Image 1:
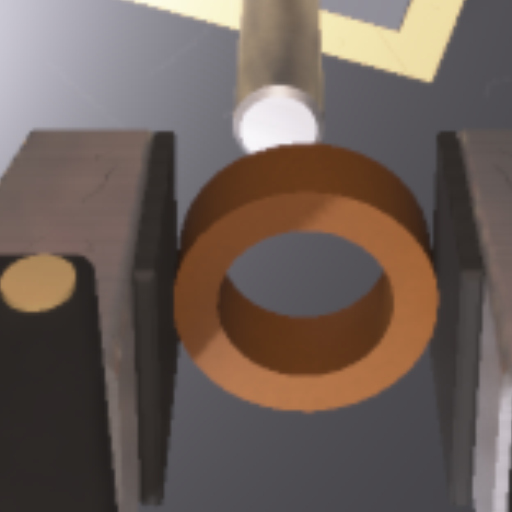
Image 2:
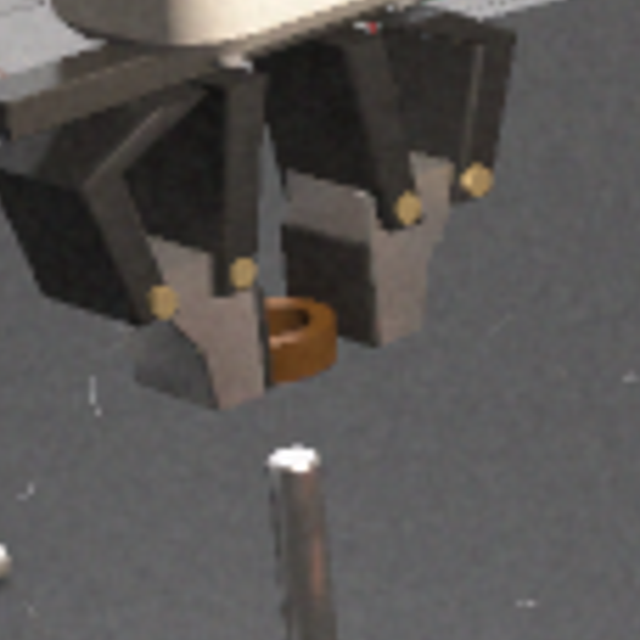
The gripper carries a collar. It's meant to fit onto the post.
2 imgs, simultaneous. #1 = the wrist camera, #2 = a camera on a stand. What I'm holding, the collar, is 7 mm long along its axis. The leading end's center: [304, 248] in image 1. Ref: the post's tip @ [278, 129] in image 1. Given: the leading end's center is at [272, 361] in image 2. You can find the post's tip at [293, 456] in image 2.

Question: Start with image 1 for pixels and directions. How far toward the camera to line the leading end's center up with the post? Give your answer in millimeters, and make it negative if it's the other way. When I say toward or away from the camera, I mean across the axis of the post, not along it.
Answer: 0.1
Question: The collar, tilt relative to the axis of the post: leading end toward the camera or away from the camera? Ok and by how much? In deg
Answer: 0°
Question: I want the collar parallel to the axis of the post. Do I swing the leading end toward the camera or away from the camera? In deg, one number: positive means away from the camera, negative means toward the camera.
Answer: 0
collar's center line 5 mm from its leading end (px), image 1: [305, 291]
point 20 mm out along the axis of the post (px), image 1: [276, 277]
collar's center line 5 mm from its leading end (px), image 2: [269, 331]
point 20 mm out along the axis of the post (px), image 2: [281, 335]
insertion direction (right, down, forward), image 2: [0.09, 0.94, 0.33]
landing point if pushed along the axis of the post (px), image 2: [282, 460]
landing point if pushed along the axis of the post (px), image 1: [303, 131]
